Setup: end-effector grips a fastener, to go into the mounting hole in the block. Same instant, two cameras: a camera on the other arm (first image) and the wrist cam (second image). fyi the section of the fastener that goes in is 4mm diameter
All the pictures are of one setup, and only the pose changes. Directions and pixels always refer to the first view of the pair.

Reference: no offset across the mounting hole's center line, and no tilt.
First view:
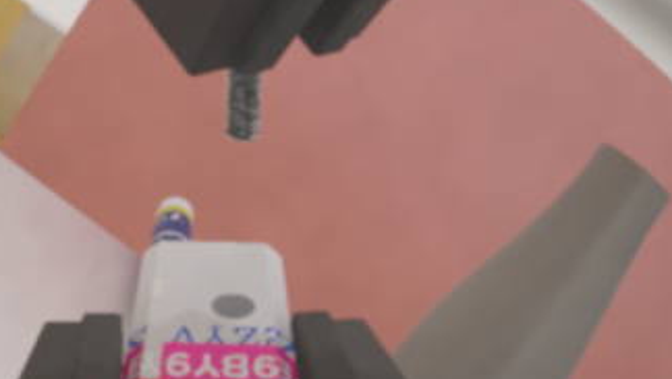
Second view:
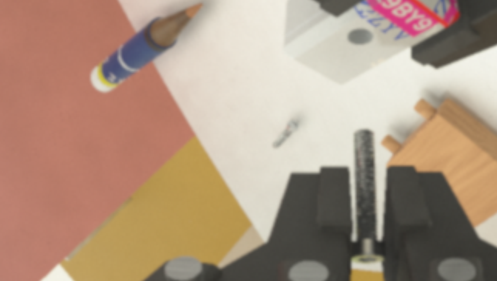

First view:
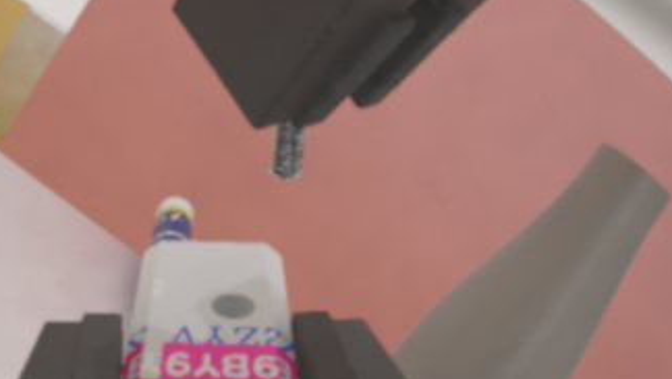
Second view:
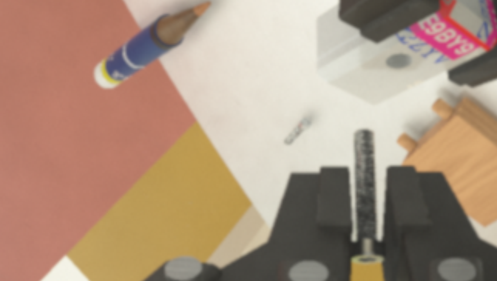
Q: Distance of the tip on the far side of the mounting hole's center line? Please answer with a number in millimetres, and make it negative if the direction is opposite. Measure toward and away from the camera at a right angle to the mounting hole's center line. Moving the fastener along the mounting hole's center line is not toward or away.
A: 6.0

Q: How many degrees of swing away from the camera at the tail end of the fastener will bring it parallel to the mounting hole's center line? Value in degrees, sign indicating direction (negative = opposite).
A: 1

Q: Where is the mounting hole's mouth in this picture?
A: (233,305)

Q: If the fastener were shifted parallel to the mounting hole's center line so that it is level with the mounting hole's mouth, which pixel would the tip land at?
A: (276,282)

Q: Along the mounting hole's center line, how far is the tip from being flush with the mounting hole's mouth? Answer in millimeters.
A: 15.9 mm

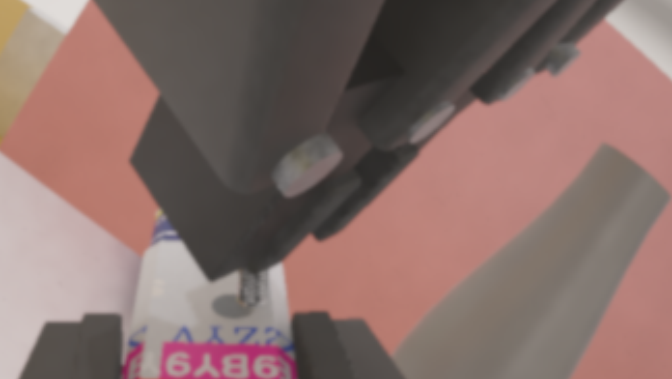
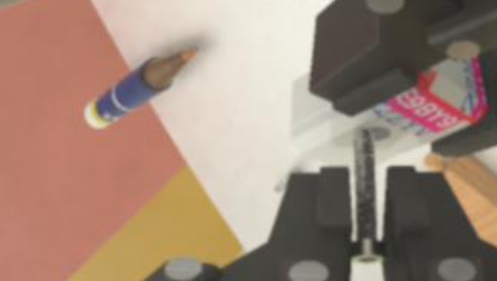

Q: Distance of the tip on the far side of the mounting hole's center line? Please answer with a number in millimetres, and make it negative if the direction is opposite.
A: 1.3

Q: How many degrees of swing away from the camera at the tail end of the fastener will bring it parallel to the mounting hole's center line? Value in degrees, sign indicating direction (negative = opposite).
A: -1

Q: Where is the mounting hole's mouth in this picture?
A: (233,305)

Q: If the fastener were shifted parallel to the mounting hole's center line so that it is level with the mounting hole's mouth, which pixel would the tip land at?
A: (251,301)

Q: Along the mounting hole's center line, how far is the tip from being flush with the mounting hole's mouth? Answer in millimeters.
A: 0.2 mm

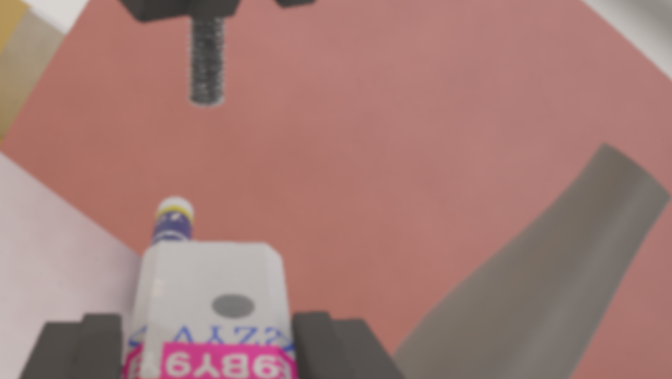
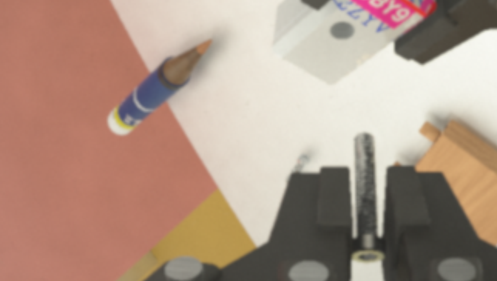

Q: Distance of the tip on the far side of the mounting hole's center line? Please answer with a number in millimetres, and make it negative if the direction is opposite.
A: -1.5

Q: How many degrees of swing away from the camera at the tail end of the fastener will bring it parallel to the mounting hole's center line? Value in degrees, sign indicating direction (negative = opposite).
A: 0

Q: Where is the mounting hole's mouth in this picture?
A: (233,305)

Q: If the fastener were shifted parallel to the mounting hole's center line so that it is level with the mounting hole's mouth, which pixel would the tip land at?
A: (200,311)

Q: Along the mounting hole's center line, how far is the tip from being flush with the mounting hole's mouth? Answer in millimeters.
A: 27.2 mm
